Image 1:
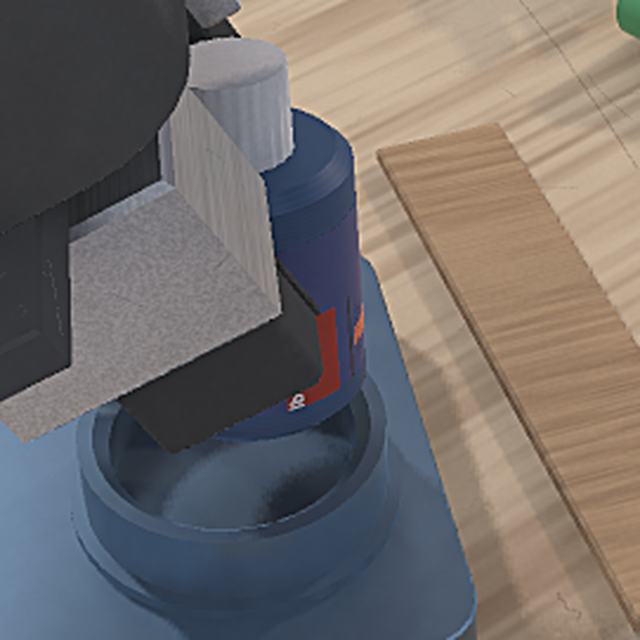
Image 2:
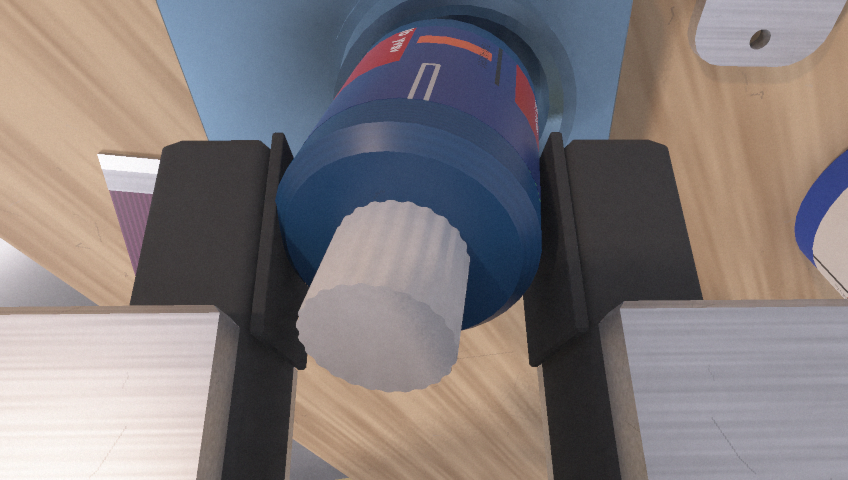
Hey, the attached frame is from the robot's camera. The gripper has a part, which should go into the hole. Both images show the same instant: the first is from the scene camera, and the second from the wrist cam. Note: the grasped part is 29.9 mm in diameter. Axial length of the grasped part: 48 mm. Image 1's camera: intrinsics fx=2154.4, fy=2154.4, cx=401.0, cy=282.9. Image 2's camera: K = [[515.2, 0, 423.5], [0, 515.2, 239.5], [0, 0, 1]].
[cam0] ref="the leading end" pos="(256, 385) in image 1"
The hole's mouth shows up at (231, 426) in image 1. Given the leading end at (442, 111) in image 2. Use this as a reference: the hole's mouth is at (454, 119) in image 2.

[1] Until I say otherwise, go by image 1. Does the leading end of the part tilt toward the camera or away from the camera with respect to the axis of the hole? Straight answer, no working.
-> toward
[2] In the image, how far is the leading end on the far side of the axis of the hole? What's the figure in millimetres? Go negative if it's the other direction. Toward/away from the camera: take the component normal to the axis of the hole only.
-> 2.5
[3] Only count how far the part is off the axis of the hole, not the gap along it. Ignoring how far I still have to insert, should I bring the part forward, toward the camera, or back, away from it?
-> I should bring it forward.
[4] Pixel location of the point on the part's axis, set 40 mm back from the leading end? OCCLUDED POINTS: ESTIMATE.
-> (231, 121)
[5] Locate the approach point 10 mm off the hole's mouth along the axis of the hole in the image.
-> (226, 373)
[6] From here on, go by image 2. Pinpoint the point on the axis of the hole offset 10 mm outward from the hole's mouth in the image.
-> (458, 148)
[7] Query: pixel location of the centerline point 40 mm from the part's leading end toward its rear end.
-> (393, 282)
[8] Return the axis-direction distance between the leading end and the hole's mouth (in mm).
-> 4.9 mm
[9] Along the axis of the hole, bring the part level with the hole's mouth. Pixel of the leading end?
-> (441, 99)
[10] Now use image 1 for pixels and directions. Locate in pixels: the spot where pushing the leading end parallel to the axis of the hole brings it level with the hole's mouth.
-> (258, 410)
